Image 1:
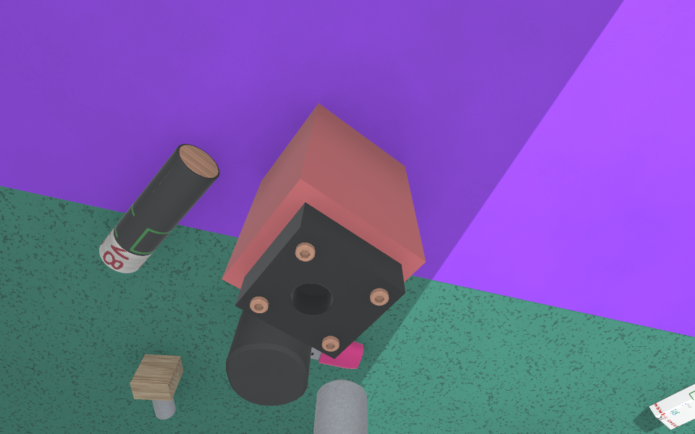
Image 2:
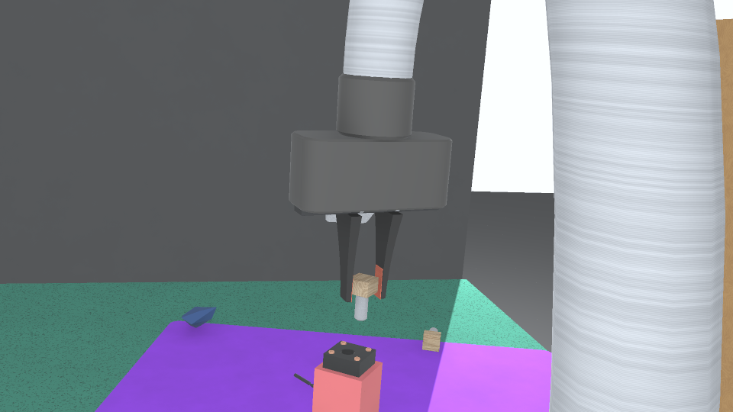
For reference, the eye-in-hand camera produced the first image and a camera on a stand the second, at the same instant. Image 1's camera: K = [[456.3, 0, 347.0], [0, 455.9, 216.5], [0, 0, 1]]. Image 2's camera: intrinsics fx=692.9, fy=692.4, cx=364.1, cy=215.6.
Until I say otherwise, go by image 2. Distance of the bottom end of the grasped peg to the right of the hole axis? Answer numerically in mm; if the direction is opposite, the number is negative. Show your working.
Tip at [360, 319], hole at [347, 351]
Gap along the axis ≈ 32.4 mm
Pushed straight in, it lands at [358, 351]
Its miss has a component of 10.4 px right
Scale that way ≈ 1.07 px/mm
Offset = 10.4 / 1.07 = 9.7 mm
Answer: 9.7
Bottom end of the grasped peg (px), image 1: [341, 391]
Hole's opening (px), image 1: [311, 300]
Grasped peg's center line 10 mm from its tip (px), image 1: [340, 429]
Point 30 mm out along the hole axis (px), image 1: [301, 382]
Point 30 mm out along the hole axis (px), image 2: [349, 321]
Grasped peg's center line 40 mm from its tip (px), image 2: [363, 278]
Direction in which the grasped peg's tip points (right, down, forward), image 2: [-0.07, 0.97, 0.23]
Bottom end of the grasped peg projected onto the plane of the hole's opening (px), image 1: [344, 300]

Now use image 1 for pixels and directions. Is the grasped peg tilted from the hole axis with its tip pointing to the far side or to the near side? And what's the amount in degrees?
0°

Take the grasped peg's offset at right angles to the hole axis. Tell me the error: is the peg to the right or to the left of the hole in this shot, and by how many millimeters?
To the right, 10.0 millimeters

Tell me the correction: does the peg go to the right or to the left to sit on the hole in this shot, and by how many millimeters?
To the left, 10.0 millimeters
